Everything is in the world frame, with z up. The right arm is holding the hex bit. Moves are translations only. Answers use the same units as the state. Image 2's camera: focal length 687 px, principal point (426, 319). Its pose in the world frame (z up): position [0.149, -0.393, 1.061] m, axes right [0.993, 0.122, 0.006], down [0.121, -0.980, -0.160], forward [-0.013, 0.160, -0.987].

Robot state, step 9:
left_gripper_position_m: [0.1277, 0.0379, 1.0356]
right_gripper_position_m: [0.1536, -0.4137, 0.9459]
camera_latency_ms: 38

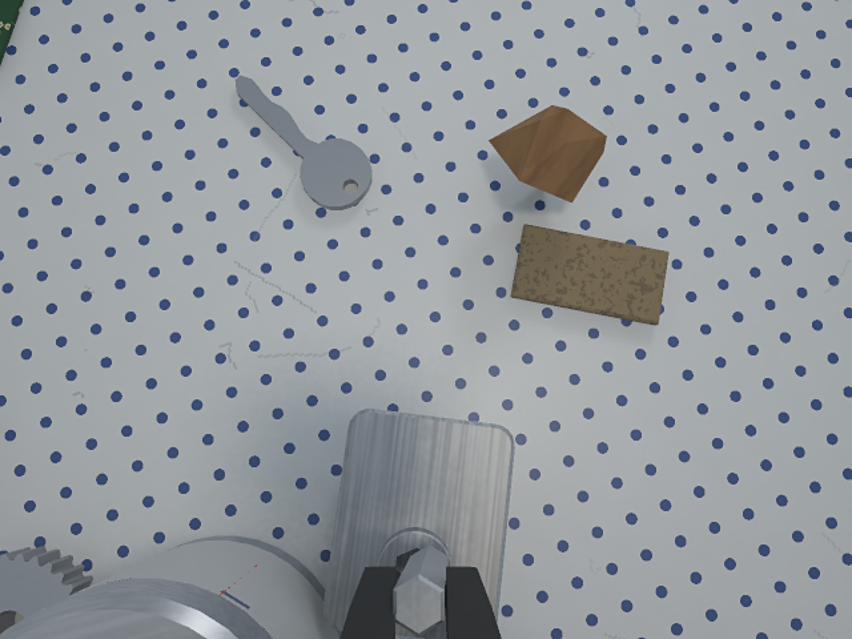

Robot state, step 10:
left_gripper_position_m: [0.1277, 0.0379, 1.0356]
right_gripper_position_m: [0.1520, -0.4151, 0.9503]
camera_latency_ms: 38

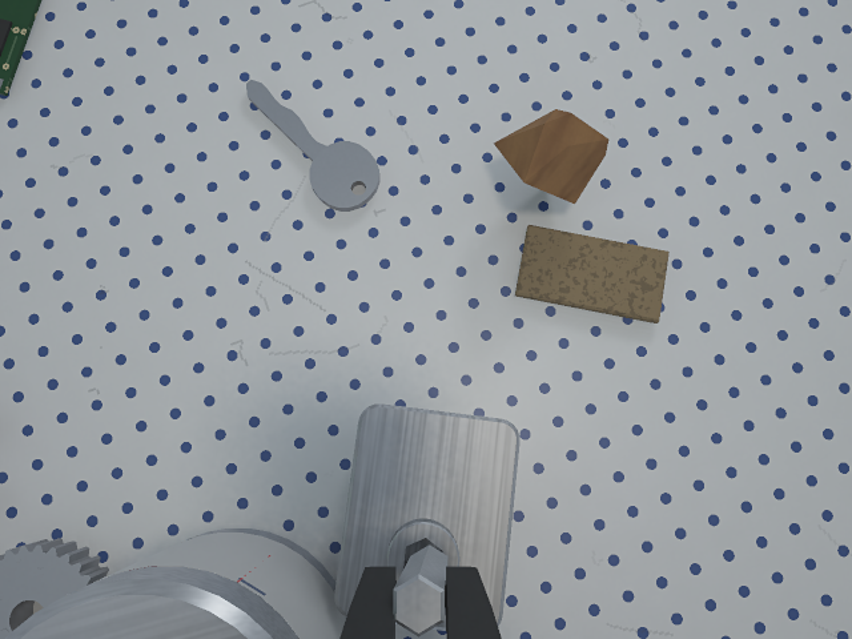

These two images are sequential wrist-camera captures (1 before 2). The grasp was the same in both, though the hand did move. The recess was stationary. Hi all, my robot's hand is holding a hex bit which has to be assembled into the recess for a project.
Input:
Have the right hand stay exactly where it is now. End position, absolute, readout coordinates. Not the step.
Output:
[0.1520, -0.4151, 0.9503]

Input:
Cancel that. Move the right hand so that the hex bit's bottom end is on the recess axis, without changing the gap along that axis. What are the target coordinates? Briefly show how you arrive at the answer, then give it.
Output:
Now at [0.1520, -0.4151, 0.9503]
Move by [-0.0012, 0.0000, 0.0000]
x: 0.1520 - 0.0012 = 0.1508
y: -0.4151 + 0.0000 = -0.4151
z: 0.9503 + 0.0000 = 0.9503
Answer: [0.1508, -0.4151, 0.9503]
